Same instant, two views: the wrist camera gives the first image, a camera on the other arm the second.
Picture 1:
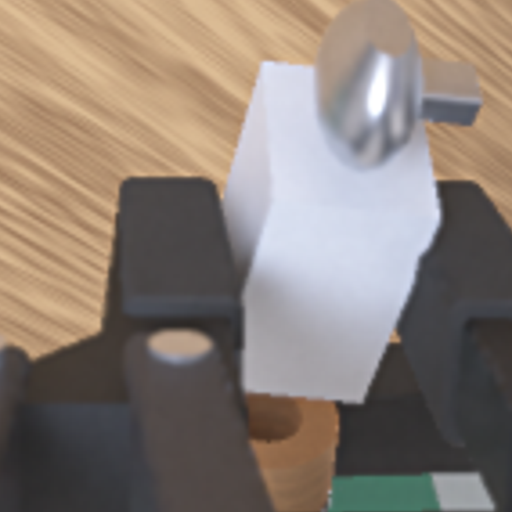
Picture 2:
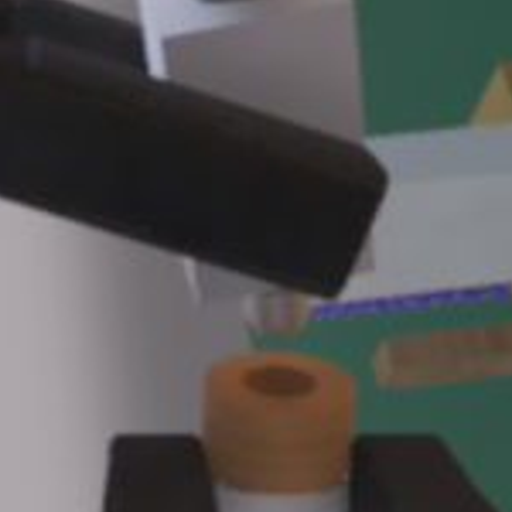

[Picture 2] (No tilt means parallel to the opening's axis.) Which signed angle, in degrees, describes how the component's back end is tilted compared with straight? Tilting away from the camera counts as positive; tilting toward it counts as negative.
-10°

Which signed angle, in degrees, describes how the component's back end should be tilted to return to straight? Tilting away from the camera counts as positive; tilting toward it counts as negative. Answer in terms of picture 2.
+10°

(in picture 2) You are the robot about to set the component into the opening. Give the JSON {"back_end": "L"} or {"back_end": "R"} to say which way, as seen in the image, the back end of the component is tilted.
{"back_end": "L"}
